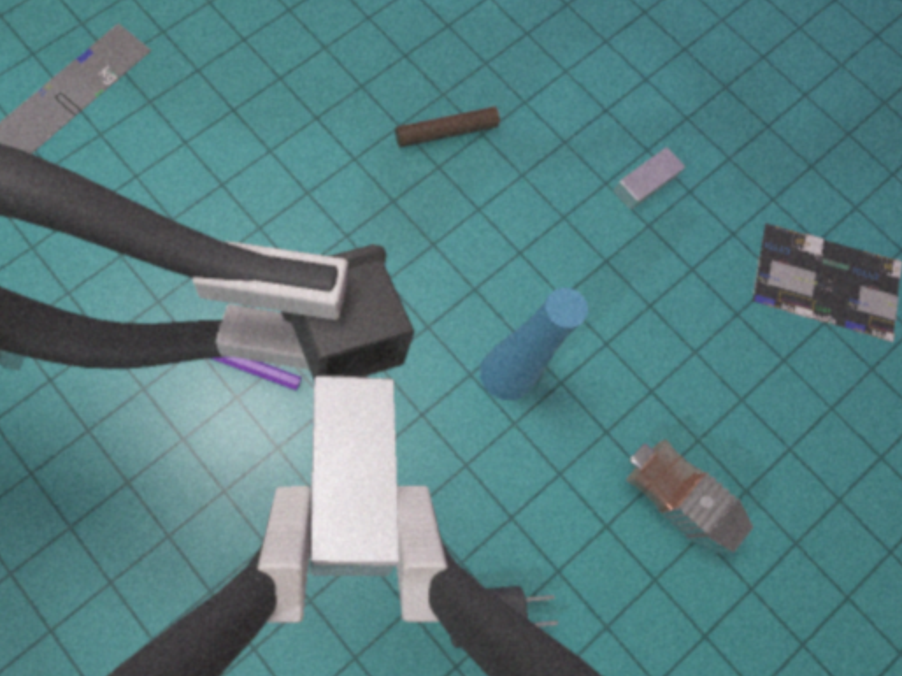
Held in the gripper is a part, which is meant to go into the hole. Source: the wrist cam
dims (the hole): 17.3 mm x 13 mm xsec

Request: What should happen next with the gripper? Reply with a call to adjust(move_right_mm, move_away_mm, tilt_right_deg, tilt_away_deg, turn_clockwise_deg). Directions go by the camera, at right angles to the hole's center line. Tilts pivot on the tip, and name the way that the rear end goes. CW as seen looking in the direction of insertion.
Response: adjust(4.9, 1.8, 19, 6, -1)

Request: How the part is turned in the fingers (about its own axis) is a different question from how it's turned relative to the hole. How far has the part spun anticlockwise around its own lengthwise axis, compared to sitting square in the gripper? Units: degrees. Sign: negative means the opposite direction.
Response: -5
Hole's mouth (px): (364, 361)
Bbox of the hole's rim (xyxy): [327, 337, 403, 384]
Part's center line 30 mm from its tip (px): (352, 521)
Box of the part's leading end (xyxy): [316, 376, 389, 399]
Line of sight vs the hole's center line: 67°
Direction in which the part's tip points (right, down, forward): [-0.01, -0.90, 0.44]
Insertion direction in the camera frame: [-0.35, -0.86, 0.37]
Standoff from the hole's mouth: 5.6 mm
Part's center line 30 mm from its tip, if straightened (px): (402, 513)
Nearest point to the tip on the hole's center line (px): (373, 382)
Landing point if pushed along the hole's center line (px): (343, 367)
